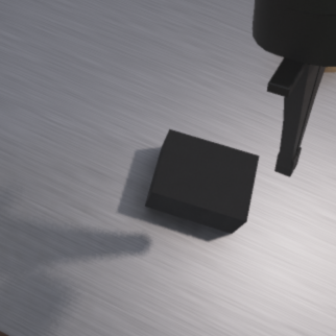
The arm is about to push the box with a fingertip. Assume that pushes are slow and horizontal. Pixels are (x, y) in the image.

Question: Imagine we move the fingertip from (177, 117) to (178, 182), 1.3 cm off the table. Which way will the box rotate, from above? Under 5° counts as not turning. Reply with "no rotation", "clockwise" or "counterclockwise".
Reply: counterclockwise

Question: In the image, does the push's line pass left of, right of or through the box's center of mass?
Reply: Left of it

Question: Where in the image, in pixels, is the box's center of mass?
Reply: (200, 181)

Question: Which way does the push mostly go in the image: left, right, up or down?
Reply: down
